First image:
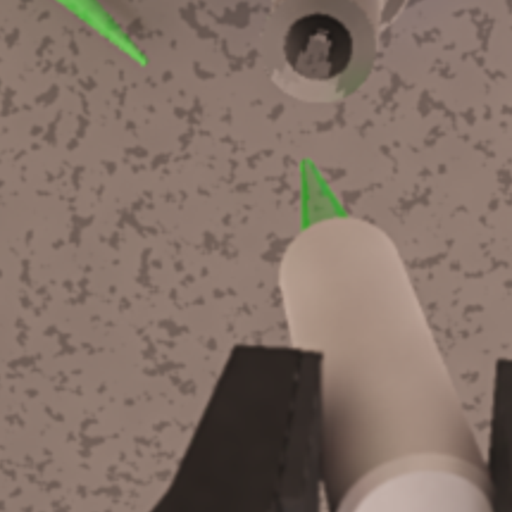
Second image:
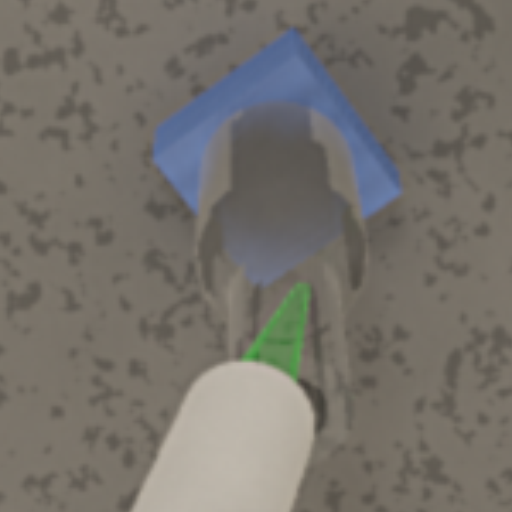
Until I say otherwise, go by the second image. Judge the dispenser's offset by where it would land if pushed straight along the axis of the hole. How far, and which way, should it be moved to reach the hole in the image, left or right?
2.5 mm left

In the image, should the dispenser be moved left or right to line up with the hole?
Left

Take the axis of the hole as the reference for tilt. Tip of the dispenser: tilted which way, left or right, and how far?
10° to the right

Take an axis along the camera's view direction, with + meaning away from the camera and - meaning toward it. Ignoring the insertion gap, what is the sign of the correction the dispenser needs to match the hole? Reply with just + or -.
+

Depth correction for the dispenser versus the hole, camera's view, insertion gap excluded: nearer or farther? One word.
farther
